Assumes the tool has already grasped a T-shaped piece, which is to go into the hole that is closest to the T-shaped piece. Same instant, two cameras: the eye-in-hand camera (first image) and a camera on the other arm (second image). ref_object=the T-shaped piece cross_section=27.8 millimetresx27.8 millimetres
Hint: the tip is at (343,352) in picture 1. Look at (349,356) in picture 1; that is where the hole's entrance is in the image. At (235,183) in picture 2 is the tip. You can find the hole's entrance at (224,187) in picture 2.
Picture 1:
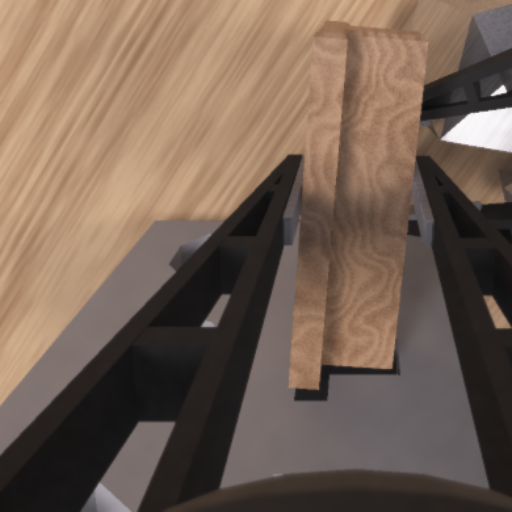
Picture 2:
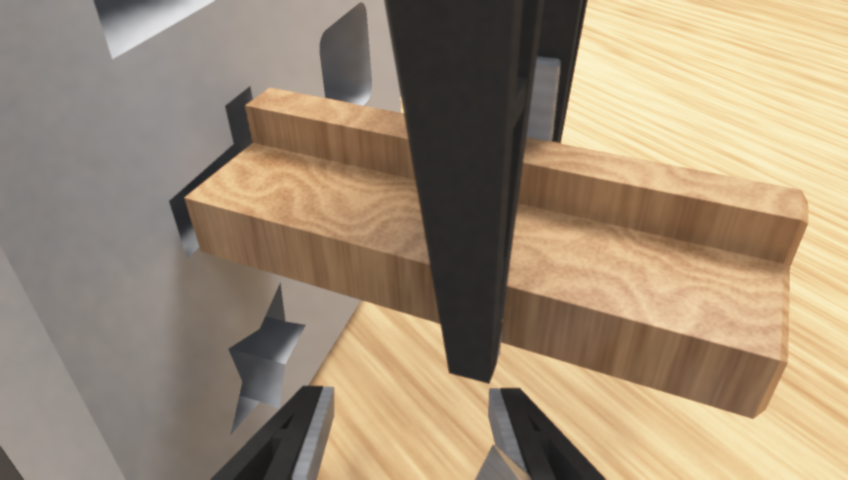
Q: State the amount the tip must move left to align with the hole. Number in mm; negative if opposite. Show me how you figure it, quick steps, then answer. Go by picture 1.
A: Tip at (343,352), hole at (349,356)
Gap along the axis ≈ 1.1 mm
Pushed straight in, it lands at (343,355)
Its miss has a component of 6.9 px left
Scale that way ≈ 3.42 px/mm
Offset = 6.9 / 3.42 = 2.0 mm
=> -2.0
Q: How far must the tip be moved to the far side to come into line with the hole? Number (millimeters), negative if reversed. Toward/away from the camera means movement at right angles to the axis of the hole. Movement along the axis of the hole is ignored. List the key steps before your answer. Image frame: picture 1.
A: Picture 1: tip at (343,352), hole at (349,356)
Picture 2: tip at (235,183), hole at (224,187)
Let g be the gap along the axis, d the offset away from picture 1's camera, and s the offset to the right in picture 1
s ≈ -2.0 mm
In picture 1 it looks 1.0 mm out along the axis: 0.73 g + 0.68 d + 0.01 s = 1.0
In picture 2 it looks -1.1 mm across the axis (down is positive): 0.76 d + 0.65 s = -1.1
Solving: g = 1.2 mm, d = 0.3 mm
=> -0.3
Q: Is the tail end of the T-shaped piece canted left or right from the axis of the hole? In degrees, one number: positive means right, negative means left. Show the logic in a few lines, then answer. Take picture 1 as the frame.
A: Tip at (343,352)
50 mm back along its center line: (357,192)
If it were straight, that would be at (344,192)
The difference has a component of 13.5 px right
At about 3.64 px/mm, that's 13.5 / 3.64 = 3.7 mm
Its tail end leans asin(3.7 / 50) = 4° that way, so its tip points left
=> 4
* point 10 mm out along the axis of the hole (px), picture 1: (350,325)
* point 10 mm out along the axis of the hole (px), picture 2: (270,196)
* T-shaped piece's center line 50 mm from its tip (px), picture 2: (481,246)
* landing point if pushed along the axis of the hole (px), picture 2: (230,182)
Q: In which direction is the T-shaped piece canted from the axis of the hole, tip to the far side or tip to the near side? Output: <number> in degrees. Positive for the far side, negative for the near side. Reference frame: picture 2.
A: 3
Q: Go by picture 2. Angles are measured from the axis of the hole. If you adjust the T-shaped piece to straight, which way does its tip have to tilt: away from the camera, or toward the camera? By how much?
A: Toward the camera, 3 degrees
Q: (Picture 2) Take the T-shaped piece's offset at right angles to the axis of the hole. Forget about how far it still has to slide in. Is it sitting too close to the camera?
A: No
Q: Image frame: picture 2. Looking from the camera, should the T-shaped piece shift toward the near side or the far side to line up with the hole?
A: Near side
